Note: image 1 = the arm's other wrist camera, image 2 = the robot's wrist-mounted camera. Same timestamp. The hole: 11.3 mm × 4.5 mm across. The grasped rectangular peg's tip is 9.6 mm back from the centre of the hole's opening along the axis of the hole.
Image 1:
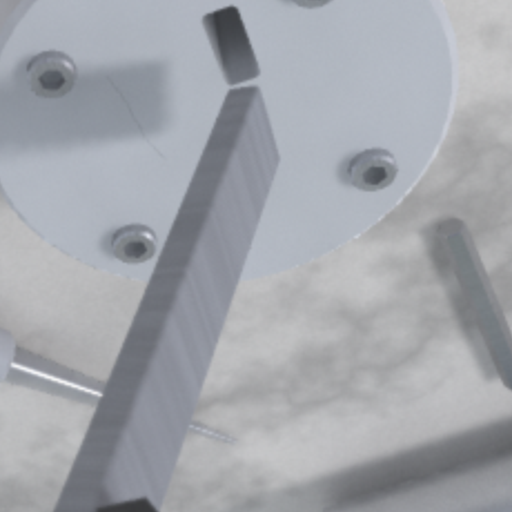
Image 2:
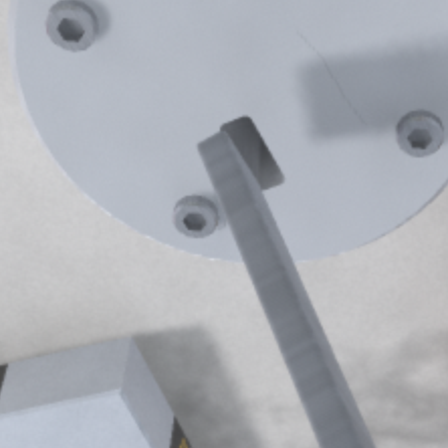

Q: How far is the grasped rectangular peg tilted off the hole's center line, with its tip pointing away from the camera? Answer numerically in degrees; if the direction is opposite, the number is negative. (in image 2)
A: -2

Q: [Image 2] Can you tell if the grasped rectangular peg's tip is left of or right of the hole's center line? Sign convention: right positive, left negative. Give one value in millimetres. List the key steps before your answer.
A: Tip at [228, 166], hole at [253, 154]
Gap along the axis ≈ 9.6 mm
Pushed straight in, it lands at [234, 123]
Its miss has a component of 22.4 px left
Scale that way ≈ 7.79 px/mm
Offset = 22.4 / 7.79 = 2.9 mm
Answer: -2.9

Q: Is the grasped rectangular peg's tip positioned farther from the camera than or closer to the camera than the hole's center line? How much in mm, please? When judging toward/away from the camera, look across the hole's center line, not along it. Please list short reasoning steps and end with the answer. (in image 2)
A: Image 2: tip at [228, 166], hole at [253, 154]
Image 1: tip at [254, 126], hole at [231, 46]
Let g be the gap along the axis, d the offset away from image 2's camera, and s the offset to the right in image 2
s ≈ -2.9 mm
In image 2 it looks 1.8 mm out along the axis: 0.56 g + 0.83 d + 0.01 s = 1.8
In image 1 it looks 9.8 mm out along the axis: 0.59 g - 0.73 d - 0.35 s = 9.8
Solving: g = 9.6 mm, d = -4.3 mm
Answer: closer, 4.3 mm

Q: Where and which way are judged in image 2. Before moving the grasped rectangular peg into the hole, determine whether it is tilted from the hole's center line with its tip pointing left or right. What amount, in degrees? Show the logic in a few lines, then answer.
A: Tip at [228, 166]
30 mm back along its center line: [300, 334]
If it were straight, that would be at [207, 326]
The difference has a component of 93.0 px right
At about 9.25 px/mm, that's 93.0 / 9.25 = 10.1 mm
Its rear end leans asin(10.1 / 30) = 20° that way, so its tip points left
Answer: left, 20°
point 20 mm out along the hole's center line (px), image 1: [252, 151]
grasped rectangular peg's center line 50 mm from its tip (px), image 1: [150, 401]
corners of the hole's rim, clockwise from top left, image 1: [199, 16], [236, 3], [262, 75], [227, 87]
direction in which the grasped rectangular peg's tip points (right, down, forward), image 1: [0.33, -0.62, 0.72]
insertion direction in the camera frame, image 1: [0.00, -0.72, 0.69]
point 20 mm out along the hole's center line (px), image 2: [242, 248]
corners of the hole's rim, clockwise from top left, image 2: [217, 126], [248, 113], [287, 181], [257, 193]
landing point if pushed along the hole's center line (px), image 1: [244, 78]
